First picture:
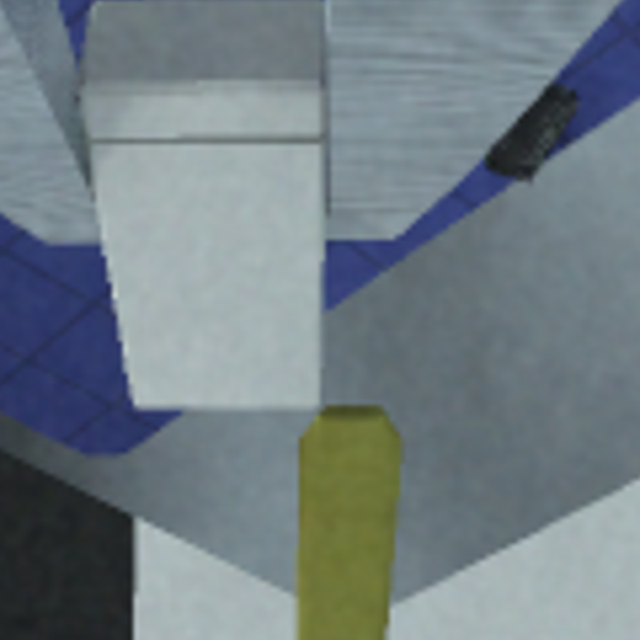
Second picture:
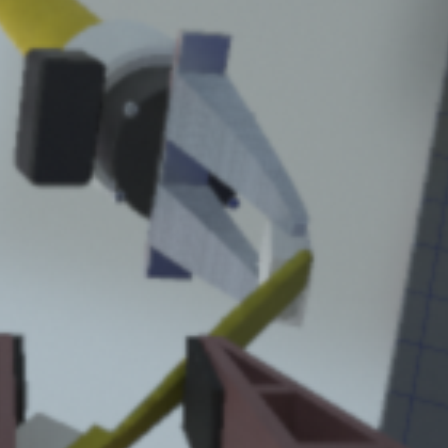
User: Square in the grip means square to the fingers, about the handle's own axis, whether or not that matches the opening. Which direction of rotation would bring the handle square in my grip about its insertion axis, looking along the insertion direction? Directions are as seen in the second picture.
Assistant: Counterclockwise
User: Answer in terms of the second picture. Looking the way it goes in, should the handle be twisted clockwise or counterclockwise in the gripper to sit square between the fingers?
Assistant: It should be twisted counterclockwise in the gripper.
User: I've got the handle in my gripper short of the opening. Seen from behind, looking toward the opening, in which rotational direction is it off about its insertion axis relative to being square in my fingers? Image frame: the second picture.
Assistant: Clockwise
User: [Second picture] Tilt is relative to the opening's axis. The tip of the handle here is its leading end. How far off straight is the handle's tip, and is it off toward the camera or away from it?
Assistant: 5°, away from the camera
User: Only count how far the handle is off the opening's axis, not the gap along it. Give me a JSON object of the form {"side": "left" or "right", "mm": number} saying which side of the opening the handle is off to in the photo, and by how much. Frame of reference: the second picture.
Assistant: {"side": "right", "mm": 5.6}
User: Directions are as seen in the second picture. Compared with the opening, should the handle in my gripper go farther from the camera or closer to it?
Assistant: It should go farther from the camera.
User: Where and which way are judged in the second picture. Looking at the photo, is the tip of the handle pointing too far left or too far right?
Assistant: It's pointing too far right.
